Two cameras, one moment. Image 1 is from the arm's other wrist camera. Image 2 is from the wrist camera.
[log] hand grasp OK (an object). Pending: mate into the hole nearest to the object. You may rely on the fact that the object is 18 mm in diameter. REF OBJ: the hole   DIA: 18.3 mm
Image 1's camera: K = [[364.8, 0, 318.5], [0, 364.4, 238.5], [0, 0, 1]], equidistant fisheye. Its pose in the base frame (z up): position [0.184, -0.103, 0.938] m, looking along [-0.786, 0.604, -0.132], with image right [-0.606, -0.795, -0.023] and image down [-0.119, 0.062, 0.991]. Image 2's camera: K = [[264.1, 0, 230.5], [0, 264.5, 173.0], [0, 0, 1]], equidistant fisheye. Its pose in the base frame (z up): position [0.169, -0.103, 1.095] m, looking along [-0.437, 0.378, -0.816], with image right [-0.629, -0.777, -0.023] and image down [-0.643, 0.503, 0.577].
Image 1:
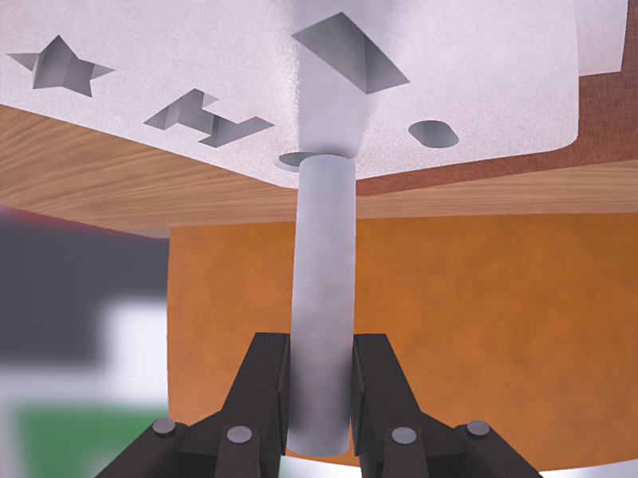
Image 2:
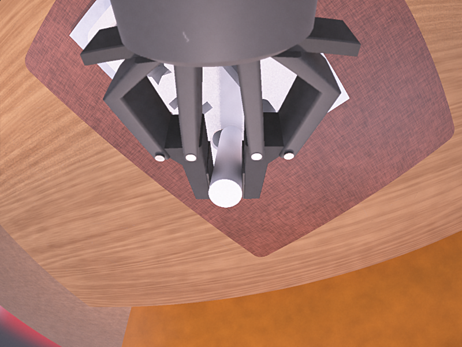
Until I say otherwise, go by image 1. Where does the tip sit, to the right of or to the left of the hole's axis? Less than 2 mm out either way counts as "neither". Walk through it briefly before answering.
Tip at [327, 167], hole at [305, 163]
Gap along the axis ≈ 3.1 mm
Pushed straight in, it lands at [327, 158]
Its miss has a component of 22.4 px to the right
Scale that way ≈ 3.03 px/mm
Offset = 22.4 / 3.03 = 7.4 mm
Answer: right
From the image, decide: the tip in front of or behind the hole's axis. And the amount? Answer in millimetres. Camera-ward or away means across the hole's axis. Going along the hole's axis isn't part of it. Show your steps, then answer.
Image 1: tip at [327, 167], hole at [305, 163]
Image 2: tip at [231, 136], hole at [222, 140]
Let g be the gap along the axis, d the offset away from image 1's camera, and s the offset to the right in image 1
s ≈ 7.4 mm
In image 1 it looks 1.0 mm out along the axis: 0.94 g + 0.33 d - 0.01 s = 1.0
In image 2 it looks -4.1 mm out along the axis: 0.47 g + 0.87 d - 0.11 s = -4.1
Solving: g = 3.0 mm, d = -5.4 mm
Answer: 5.4 mm in front
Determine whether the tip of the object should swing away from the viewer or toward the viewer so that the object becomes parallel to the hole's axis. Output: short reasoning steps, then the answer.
If it were straight, the object would be seen about 71° from end-on
It's seen about 65° from end-on
Its rear end leans 71 - 65 = 6° toward the viewer, so its tip points away from the viewer
Answer: toward
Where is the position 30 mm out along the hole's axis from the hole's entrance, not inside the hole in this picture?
[302, 252]
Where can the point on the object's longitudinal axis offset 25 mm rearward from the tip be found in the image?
[325, 243]
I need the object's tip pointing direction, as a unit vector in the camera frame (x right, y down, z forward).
[0.04, -0.97, 0.24]
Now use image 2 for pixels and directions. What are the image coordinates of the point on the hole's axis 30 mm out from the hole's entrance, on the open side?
[220, 159]
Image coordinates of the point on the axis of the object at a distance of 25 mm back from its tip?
[230, 148]
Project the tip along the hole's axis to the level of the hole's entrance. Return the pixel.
[231, 134]
